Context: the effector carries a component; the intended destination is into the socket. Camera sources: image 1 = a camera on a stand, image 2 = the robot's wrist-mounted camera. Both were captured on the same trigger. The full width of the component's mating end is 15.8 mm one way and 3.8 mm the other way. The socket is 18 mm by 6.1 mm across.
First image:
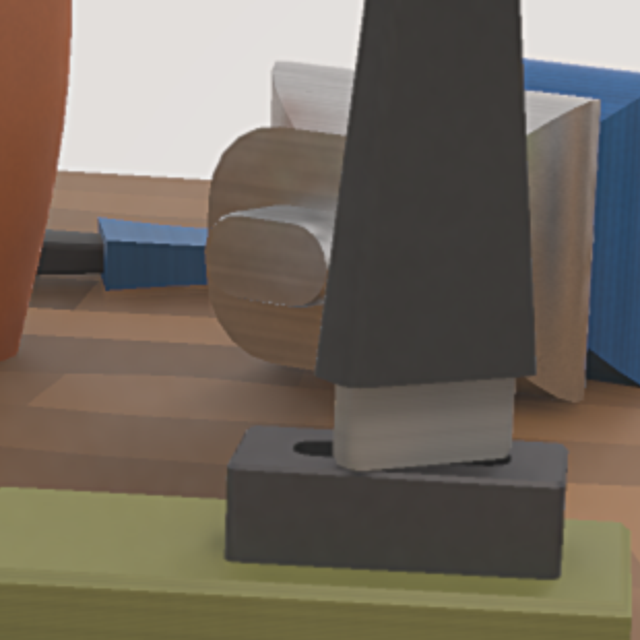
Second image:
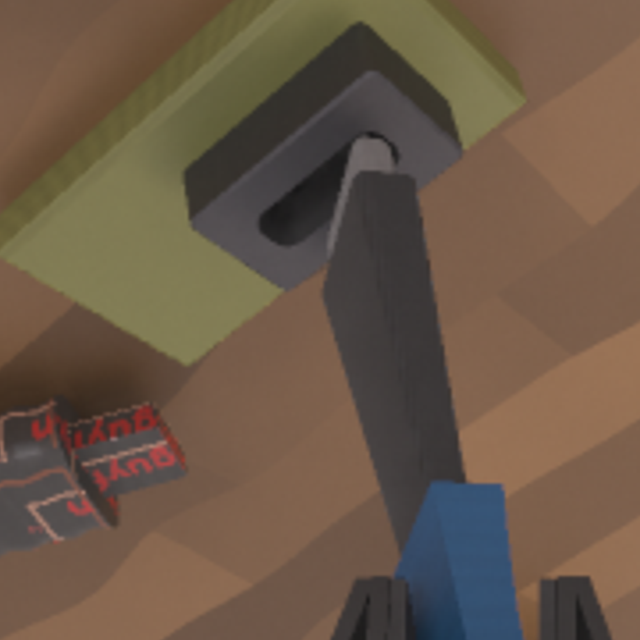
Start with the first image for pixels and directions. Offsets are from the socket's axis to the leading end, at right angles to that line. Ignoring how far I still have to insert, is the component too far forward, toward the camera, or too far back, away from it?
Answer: It's too far forward.
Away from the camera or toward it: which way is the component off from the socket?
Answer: toward
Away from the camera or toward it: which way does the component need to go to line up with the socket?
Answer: away
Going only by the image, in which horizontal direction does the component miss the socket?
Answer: Rightward
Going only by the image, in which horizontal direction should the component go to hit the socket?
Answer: Leftward
